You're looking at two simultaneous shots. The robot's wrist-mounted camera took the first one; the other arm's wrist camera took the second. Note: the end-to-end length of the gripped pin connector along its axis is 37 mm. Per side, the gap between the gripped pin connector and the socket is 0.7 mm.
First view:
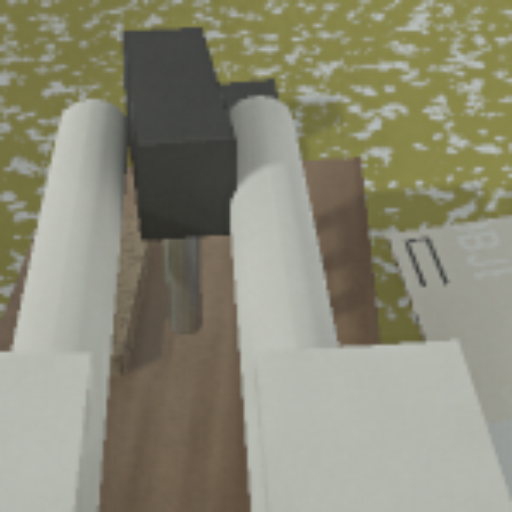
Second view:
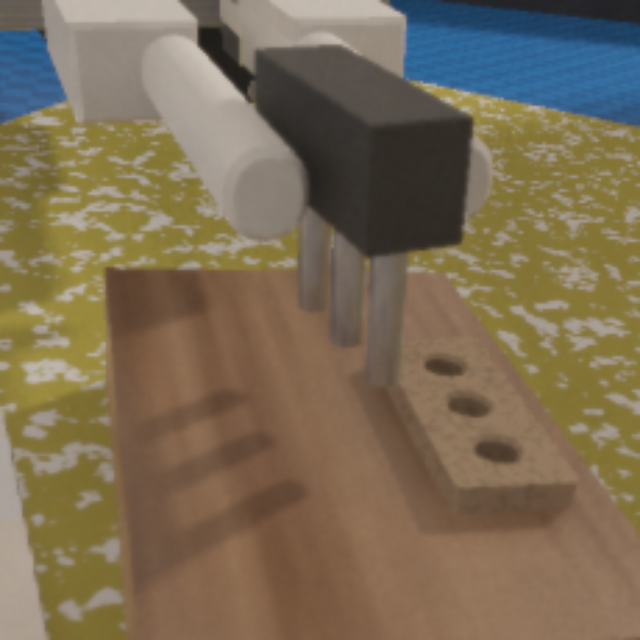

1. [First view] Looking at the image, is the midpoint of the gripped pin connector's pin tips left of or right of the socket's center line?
right
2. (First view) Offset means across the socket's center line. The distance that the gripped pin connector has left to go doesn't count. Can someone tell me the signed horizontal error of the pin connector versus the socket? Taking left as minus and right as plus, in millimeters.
+15 mm
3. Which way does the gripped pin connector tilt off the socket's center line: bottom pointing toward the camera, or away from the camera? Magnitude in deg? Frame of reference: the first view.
away, 1°
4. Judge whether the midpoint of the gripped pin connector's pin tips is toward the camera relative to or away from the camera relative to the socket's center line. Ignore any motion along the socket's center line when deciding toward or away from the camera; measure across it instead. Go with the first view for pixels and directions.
toward
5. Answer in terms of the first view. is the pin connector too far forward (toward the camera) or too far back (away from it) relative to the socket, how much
too far forward, 12 mm
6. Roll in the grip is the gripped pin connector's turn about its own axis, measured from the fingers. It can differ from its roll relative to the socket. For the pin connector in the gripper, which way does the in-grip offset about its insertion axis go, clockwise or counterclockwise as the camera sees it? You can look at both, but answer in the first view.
counterclockwise
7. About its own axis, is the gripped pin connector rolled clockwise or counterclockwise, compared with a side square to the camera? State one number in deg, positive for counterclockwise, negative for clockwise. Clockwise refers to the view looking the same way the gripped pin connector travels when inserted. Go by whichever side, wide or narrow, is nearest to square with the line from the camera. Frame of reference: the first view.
5
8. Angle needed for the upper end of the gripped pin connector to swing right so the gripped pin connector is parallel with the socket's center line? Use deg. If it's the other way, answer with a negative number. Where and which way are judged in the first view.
-4
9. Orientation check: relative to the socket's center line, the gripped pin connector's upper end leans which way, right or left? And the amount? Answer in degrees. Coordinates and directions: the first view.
right, 4°
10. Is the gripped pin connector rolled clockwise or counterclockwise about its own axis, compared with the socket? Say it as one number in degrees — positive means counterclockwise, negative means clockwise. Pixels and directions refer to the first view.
11
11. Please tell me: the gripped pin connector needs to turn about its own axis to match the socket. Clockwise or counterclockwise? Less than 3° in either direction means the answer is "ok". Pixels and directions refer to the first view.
clockwise
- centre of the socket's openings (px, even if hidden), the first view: [88, 280]
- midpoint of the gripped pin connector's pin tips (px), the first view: [178, 278]
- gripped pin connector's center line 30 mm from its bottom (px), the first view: [174, 117]
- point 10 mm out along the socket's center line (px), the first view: [80, 233]
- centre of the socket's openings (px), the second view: [469, 403]
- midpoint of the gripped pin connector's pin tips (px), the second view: [346, 339]
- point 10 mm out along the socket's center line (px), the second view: [481, 342]
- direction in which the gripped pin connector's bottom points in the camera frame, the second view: [-0.06, 0.84, 0.55]
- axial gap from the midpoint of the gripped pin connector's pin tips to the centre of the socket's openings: 6 mm
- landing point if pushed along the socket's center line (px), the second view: [341, 377]
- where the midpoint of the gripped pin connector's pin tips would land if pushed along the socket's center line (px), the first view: [182, 308]
